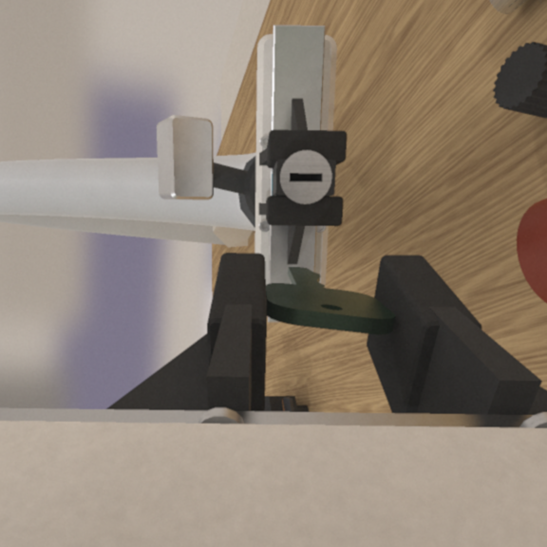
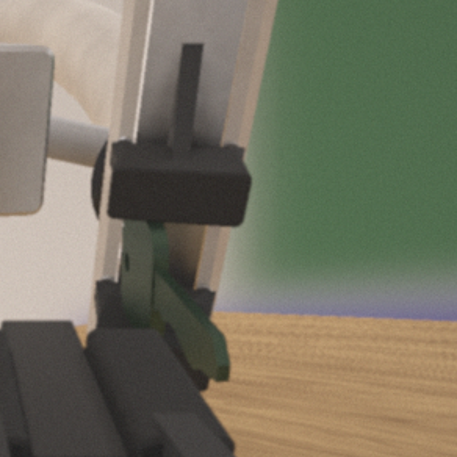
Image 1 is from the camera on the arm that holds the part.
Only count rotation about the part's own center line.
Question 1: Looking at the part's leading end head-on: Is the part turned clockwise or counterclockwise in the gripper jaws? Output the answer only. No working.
Counterclockwise
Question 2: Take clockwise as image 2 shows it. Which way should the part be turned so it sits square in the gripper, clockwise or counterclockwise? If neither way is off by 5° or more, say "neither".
Clockwise
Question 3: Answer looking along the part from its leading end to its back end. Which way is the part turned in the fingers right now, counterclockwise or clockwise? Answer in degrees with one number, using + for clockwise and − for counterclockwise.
-6
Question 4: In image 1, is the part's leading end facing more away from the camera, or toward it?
Away
